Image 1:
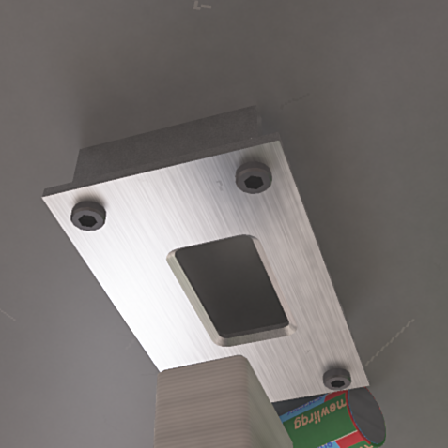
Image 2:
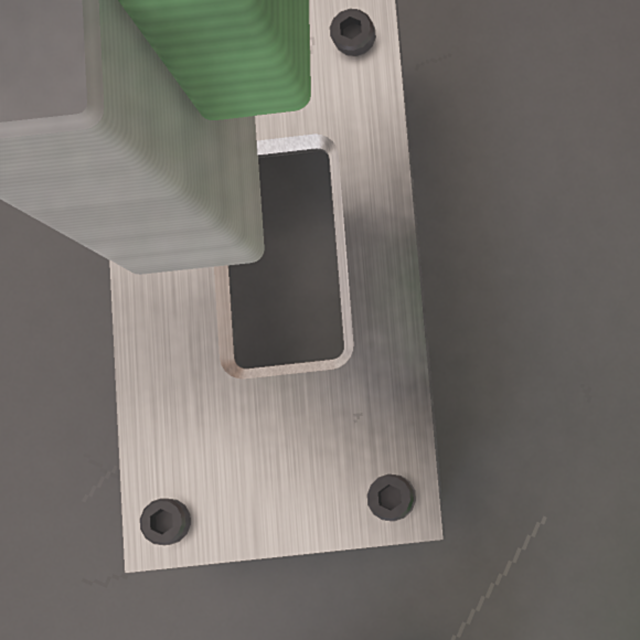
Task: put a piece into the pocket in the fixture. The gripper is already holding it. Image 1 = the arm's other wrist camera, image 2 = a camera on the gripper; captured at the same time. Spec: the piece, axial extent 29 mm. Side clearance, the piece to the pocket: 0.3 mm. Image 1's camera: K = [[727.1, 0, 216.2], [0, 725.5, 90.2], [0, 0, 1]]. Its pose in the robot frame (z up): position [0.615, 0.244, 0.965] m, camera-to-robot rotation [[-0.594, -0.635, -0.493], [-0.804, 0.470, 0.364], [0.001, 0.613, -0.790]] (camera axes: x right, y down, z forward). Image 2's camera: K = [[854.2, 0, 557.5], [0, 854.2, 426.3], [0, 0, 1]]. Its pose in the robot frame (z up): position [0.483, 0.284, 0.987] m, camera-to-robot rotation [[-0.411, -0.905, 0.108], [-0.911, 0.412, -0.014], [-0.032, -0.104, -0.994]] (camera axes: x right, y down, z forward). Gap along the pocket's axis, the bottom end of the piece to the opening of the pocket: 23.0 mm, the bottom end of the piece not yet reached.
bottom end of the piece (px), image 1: (228, 407)
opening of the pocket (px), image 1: (234, 294)
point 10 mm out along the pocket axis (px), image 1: (235, 345)
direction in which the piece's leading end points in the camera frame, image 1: [-0.01, -0.61, 0.79]
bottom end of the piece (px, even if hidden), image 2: (191, 137)
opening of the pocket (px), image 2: (279, 254)
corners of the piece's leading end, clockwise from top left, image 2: (124, 22), (243, 9), (260, 257), (137, 270)
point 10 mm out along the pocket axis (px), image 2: (247, 227)
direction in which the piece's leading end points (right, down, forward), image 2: [0.02, 0.11, 0.99]
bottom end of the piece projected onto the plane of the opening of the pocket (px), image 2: (276, 220)
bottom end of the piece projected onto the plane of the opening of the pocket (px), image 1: (226, 279)
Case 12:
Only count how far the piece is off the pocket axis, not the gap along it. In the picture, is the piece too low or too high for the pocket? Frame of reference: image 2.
It's too high in the picture.
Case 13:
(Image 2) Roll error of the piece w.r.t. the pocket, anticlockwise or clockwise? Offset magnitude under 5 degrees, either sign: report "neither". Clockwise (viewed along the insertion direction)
neither
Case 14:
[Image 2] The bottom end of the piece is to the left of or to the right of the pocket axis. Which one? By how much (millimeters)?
0.5 mm left
